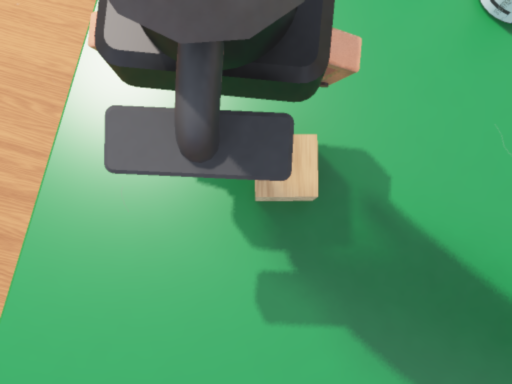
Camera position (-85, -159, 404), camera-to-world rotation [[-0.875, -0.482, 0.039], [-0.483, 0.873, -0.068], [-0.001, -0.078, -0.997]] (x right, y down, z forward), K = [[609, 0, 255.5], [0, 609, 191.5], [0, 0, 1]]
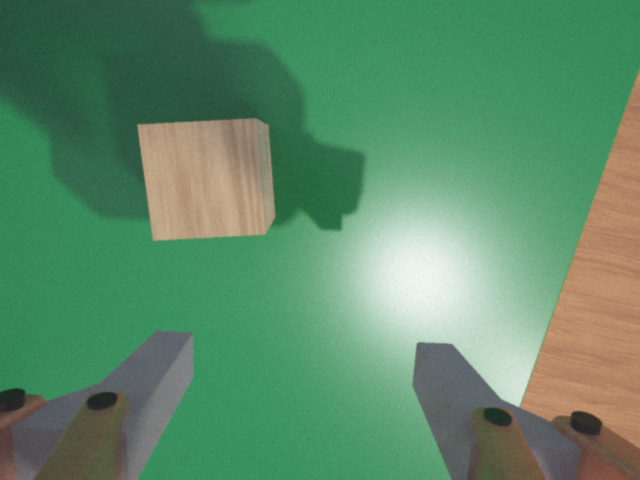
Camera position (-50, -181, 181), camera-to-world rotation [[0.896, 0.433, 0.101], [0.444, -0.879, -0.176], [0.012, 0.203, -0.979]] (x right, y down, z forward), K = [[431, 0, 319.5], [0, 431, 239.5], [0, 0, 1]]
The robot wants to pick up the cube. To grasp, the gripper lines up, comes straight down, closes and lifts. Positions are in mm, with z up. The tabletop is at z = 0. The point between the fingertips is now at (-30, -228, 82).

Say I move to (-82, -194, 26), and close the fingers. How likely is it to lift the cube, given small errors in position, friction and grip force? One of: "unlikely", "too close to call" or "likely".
likely

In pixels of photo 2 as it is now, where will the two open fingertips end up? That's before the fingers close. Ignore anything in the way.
(138, 139) and (295, 147)
